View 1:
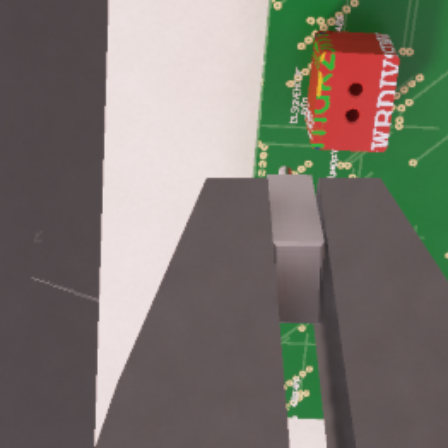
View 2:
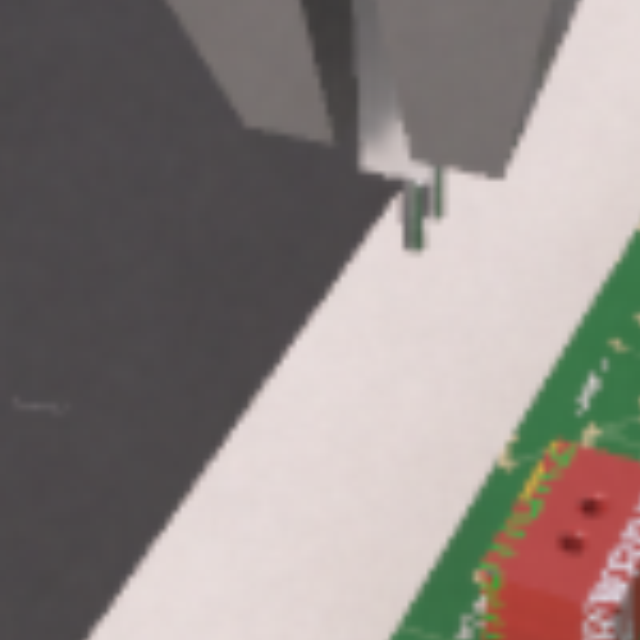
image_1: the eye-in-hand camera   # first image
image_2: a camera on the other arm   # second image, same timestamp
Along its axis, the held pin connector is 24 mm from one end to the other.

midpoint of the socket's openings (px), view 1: (354, 103)
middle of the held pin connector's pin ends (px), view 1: (284, 187)
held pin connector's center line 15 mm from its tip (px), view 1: (292, 244)
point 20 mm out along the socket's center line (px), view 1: (378, 176)
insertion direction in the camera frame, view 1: [-0.01, -0.43, 0.90]
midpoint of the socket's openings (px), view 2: (583, 522)
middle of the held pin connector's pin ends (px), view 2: (424, 230)
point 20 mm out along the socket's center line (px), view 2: (582, 301)
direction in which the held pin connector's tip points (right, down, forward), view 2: [0.01, 0.82, 0.57]
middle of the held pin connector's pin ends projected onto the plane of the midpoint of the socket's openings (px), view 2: (436, 484)
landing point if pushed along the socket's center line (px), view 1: (270, 102)

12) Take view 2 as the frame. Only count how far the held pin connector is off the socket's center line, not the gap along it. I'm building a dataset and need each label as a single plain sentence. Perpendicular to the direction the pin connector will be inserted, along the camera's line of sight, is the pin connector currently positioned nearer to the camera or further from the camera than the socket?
It is positioned further from the camera.

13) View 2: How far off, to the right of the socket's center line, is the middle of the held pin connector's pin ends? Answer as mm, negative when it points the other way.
-10

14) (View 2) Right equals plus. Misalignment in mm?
-10 mm

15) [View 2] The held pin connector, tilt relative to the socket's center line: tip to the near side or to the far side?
near side

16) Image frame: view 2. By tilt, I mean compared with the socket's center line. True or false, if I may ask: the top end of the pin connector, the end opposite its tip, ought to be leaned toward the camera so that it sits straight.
True
